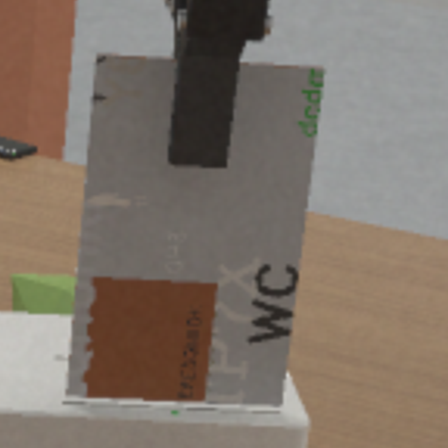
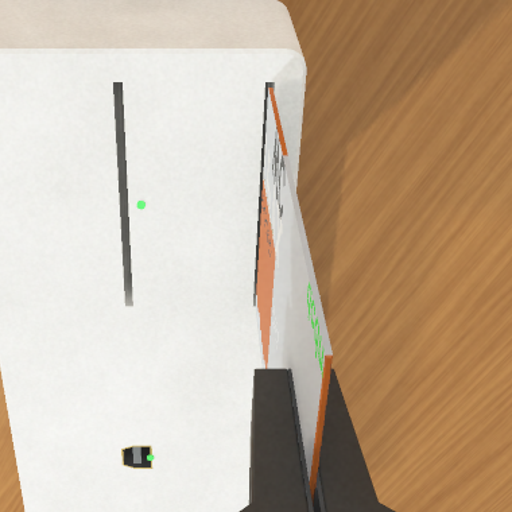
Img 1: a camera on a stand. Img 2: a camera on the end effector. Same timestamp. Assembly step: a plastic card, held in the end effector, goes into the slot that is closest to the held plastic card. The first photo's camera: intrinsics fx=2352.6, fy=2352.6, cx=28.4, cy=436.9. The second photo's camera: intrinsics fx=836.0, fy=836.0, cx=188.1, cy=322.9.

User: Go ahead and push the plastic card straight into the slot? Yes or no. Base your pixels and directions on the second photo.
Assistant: Yes. It's lined up and straight, so slide it straight in.
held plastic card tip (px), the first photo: (174, 401)
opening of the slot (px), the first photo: (173, 407)
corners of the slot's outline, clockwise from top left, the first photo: (64, 401), (280, 411), (281, 414), (64, 404)
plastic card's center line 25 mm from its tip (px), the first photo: (184, 306)
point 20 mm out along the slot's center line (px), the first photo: (181, 332)
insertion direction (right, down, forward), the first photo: [-0.08, 0.92, 0.39]
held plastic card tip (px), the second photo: (263, 207)
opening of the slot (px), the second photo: (263, 204)
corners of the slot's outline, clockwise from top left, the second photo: (265, 84), (274, 84), (261, 305), (252, 305)
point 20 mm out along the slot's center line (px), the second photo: (270, 251)
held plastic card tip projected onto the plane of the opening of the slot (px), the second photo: (262, 204)
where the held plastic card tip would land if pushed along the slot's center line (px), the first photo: (173, 407)
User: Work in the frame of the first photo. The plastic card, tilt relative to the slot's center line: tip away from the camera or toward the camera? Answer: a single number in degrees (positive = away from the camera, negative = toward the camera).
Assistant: 0
